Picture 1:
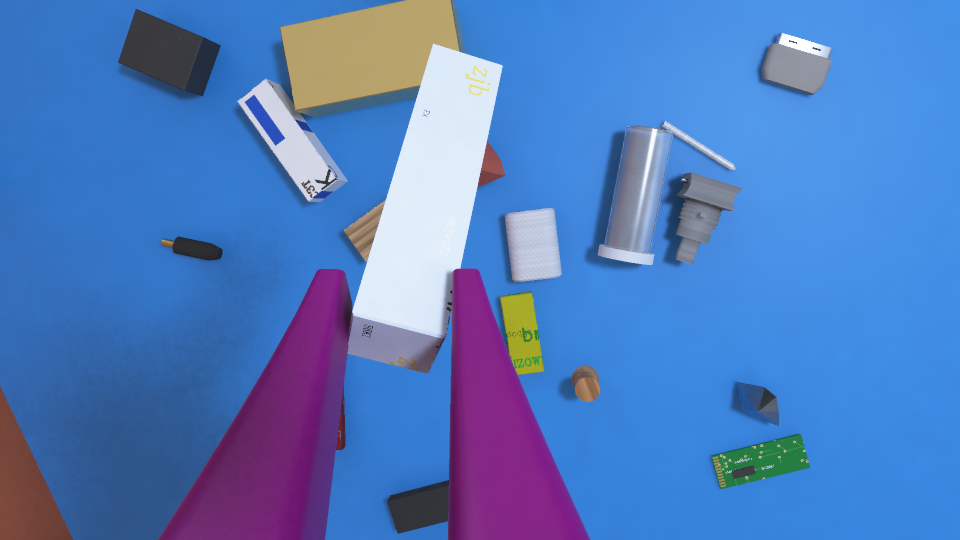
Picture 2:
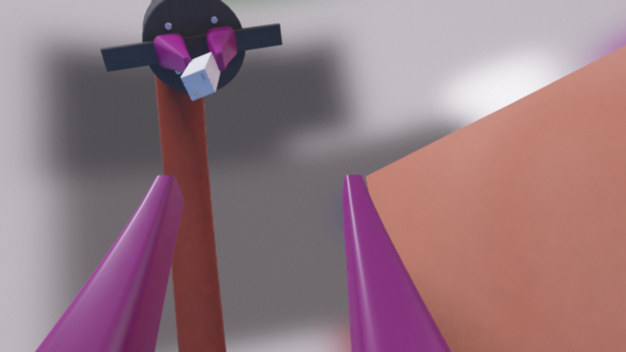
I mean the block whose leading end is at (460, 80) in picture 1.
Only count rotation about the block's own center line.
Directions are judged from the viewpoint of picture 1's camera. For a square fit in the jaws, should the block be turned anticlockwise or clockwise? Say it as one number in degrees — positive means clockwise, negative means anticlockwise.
-14
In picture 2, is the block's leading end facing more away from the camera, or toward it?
toward
